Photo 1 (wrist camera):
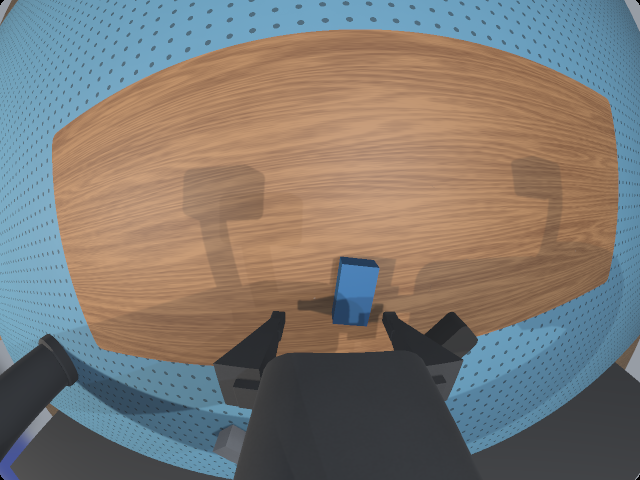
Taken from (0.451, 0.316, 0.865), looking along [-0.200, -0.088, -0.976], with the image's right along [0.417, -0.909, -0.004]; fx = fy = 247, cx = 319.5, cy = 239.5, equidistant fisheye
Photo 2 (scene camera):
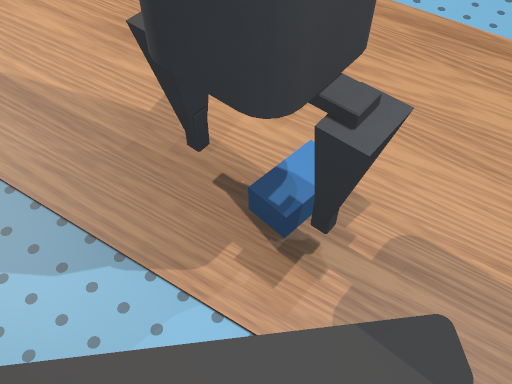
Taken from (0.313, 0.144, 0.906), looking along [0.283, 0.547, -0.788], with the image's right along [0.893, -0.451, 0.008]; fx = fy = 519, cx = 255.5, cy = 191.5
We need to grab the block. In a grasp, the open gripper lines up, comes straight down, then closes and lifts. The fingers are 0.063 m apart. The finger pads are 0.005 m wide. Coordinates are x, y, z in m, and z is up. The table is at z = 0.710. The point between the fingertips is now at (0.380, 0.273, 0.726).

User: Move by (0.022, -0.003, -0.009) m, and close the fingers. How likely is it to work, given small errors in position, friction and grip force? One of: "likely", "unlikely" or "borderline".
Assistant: likely

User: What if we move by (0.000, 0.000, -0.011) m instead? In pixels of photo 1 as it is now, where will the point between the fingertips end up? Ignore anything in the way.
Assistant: (333, 309)

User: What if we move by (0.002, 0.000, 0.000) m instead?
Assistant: (336, 314)
